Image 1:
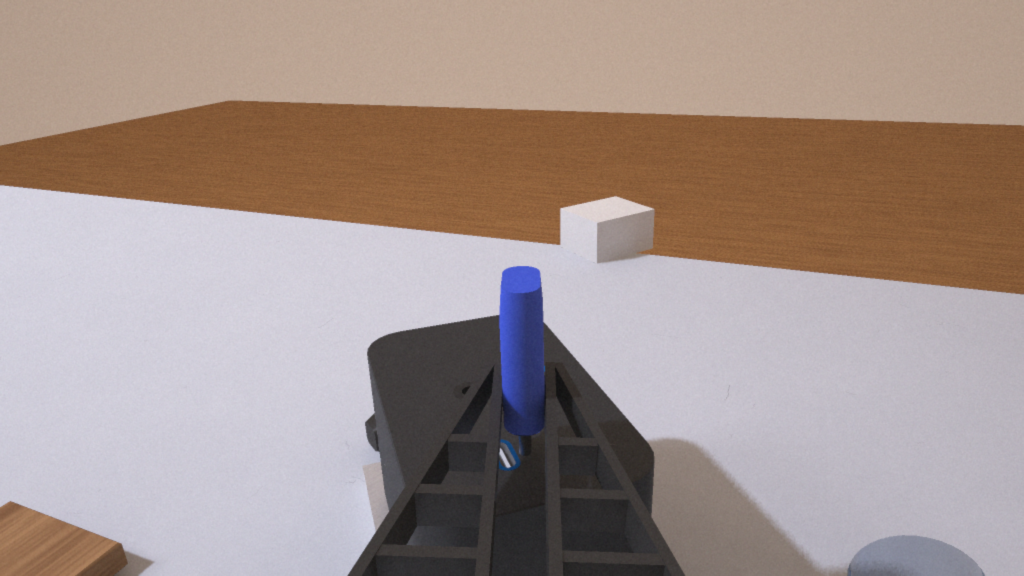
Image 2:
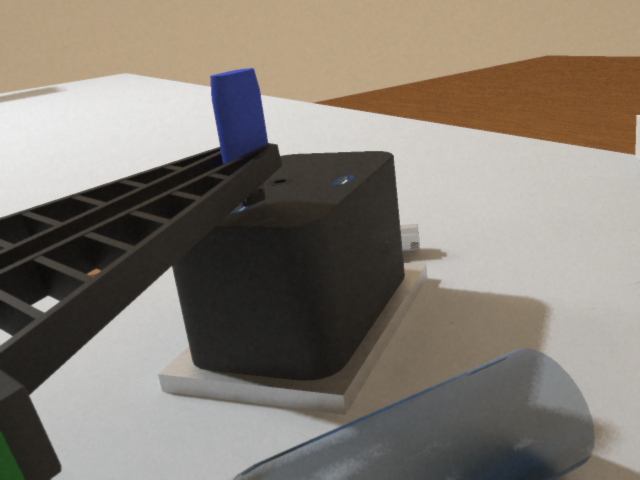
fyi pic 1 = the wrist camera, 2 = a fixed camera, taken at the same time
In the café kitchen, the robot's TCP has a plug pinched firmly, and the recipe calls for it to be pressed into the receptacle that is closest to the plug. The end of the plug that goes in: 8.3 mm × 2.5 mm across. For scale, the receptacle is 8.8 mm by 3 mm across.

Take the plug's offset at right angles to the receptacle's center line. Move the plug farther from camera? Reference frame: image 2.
Yes
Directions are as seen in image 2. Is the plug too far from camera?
No
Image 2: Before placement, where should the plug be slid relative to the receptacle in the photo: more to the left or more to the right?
It should be slid more to the left.
